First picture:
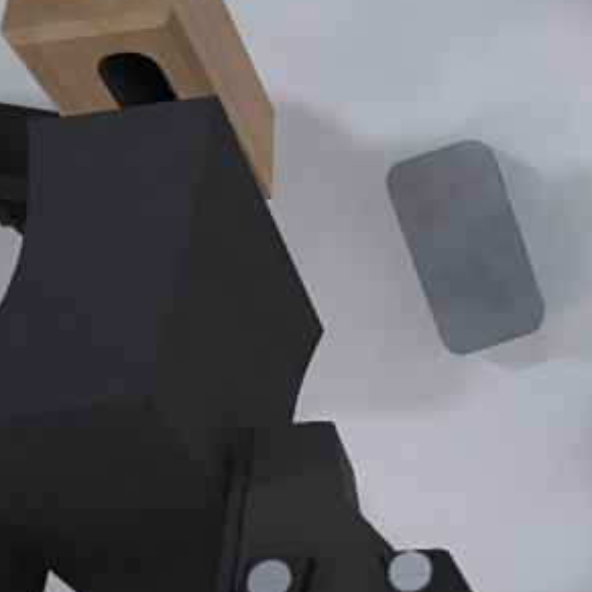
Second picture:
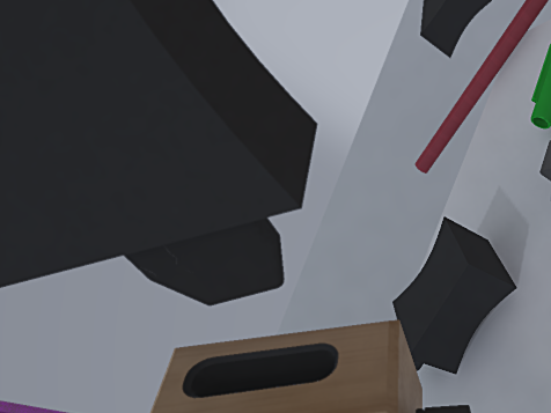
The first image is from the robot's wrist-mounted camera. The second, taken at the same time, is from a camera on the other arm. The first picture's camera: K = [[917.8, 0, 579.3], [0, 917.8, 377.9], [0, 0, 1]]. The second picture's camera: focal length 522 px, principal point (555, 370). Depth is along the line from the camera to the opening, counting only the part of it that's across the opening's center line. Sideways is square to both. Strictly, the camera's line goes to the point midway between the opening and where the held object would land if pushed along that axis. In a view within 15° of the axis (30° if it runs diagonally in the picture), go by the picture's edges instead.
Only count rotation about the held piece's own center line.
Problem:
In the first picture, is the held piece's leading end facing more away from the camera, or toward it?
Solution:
Away

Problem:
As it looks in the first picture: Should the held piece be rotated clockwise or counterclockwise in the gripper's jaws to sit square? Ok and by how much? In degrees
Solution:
6° clockwise

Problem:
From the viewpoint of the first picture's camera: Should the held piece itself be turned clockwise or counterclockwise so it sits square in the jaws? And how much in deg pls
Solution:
6° clockwise

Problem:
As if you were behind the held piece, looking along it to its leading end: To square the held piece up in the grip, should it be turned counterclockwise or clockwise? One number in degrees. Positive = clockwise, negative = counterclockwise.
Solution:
6
